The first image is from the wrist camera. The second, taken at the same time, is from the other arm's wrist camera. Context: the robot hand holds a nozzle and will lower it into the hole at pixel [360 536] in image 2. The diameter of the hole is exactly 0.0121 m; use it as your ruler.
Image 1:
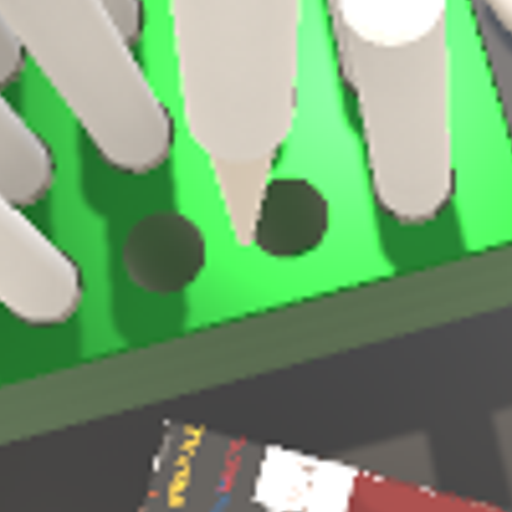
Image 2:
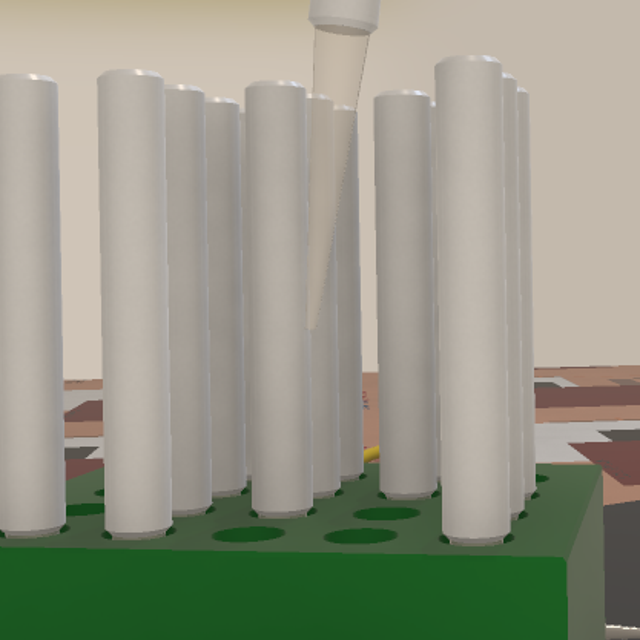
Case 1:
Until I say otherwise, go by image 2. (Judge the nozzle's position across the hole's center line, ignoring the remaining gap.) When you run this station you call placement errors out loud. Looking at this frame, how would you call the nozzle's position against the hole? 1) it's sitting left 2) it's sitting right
1

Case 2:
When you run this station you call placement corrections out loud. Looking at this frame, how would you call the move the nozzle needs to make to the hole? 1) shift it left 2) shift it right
2

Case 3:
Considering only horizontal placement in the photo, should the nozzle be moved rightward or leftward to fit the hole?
It should be moved rightward.

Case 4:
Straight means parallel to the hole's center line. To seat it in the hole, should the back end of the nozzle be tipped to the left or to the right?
left

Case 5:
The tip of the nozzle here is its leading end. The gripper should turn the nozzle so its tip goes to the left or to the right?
So the tip goes to the right.

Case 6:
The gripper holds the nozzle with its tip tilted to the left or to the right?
The tip is tilted to the left.

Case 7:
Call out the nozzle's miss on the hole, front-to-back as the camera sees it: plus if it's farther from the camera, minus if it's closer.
-9 mm

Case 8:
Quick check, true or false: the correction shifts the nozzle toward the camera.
False
